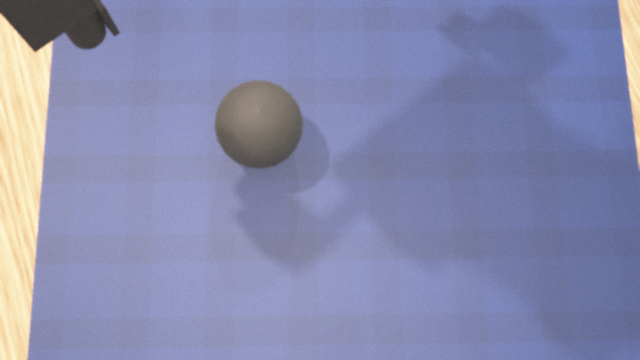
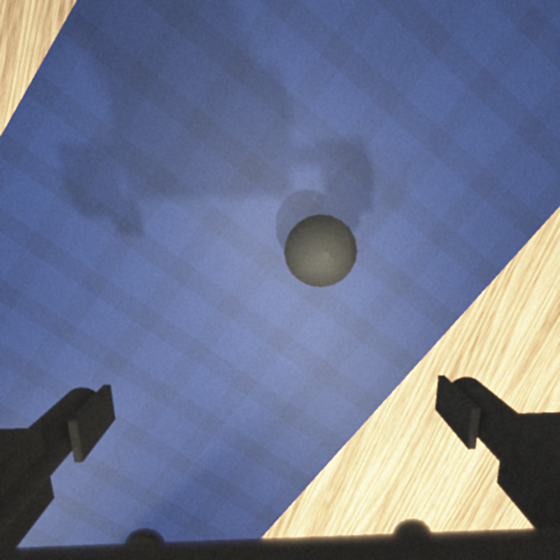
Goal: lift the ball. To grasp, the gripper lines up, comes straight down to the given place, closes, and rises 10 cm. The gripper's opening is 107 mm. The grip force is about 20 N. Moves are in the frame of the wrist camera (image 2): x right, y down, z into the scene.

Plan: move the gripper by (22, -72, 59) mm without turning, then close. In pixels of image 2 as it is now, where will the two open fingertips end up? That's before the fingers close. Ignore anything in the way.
(216, 217) and (422, 213)

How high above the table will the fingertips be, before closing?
22 mm

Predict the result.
It slips out as the fingers close.

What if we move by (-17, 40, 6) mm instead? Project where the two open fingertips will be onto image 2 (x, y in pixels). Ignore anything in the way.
(72, 510) and (379, 499)

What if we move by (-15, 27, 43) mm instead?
(130, 424) and (360, 417)

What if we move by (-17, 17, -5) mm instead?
(50, 461) and (388, 450)

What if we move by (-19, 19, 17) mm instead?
(86, 435) and (365, 427)

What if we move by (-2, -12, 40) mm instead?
(155, 341) and (389, 335)

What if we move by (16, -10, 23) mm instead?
(183, 353) and (447, 346)

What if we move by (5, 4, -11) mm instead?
(112, 429) and (470, 418)
